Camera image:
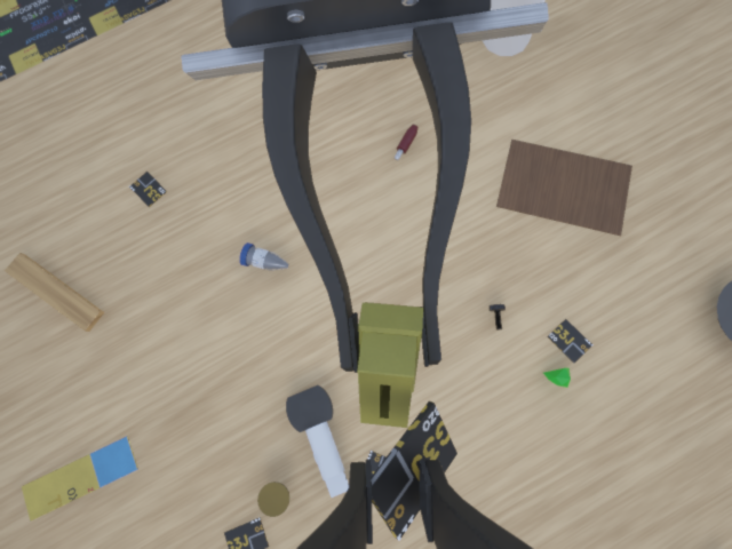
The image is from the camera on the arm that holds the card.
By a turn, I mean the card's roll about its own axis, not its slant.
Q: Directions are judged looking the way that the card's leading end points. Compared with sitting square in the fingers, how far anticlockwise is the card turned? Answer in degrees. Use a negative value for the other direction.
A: 27

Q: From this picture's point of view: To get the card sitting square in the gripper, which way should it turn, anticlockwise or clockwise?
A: Clockwise
